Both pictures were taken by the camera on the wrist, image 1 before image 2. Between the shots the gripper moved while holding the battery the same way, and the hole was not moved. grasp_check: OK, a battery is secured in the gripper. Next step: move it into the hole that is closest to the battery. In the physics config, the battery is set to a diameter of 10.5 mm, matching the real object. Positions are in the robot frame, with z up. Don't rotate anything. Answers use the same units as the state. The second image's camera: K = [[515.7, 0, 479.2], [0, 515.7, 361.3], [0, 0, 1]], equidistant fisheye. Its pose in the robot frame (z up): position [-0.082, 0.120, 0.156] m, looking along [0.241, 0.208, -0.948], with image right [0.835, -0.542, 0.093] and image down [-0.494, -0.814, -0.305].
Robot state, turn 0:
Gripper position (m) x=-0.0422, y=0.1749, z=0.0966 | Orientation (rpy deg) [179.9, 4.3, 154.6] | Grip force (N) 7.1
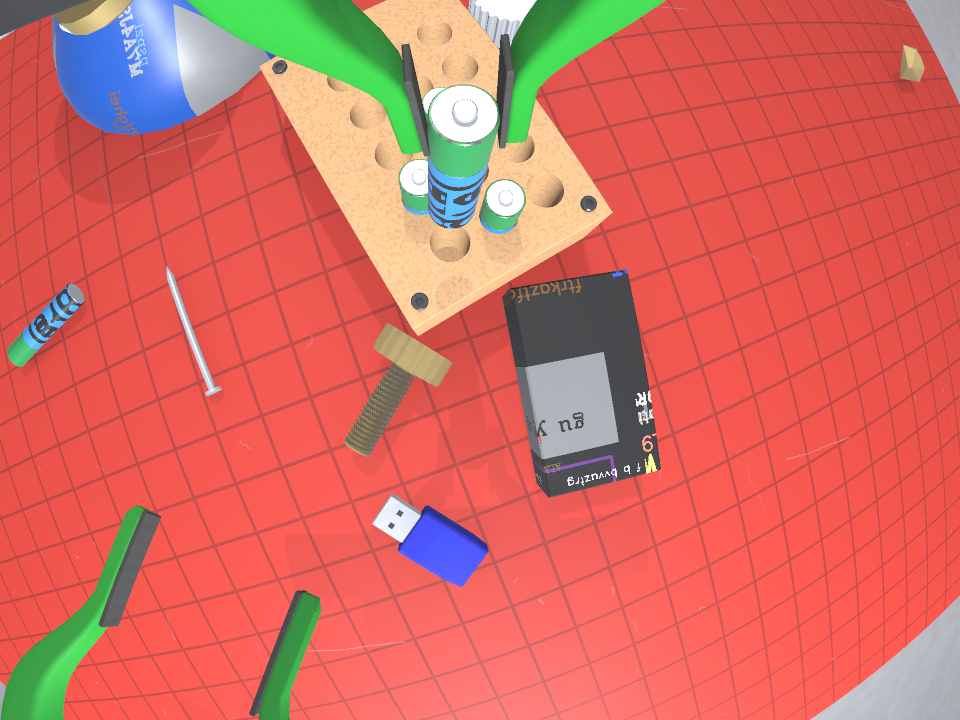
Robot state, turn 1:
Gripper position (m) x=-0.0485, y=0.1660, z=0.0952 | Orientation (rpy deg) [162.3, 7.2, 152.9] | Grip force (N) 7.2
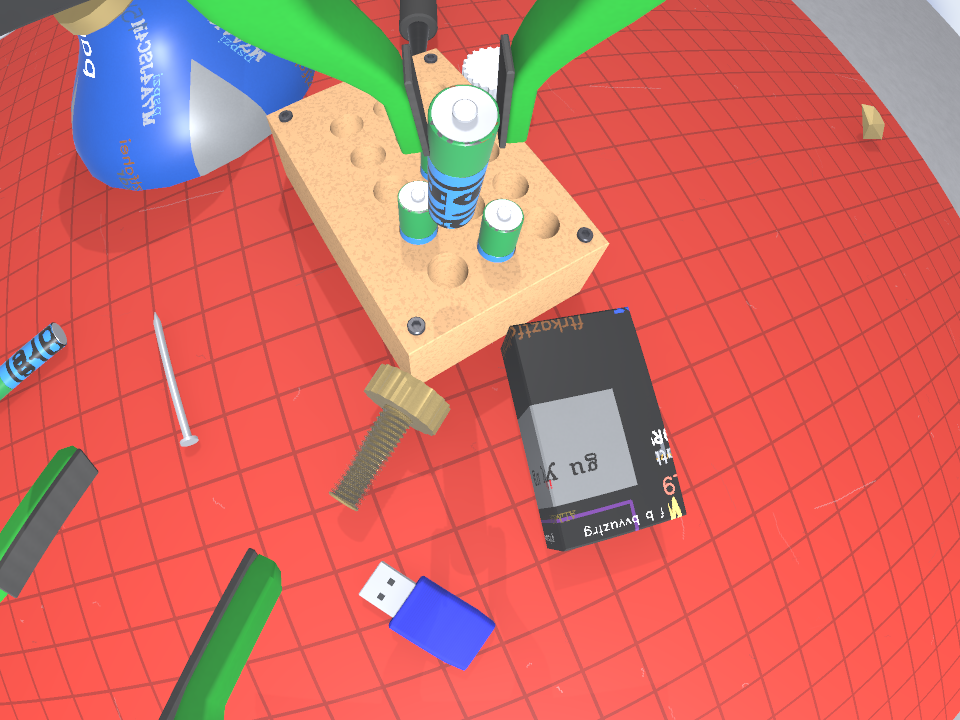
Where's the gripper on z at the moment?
0.0952 m
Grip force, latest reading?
7.2 N
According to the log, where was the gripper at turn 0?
x=-0.0422, y=0.1749, z=0.0966
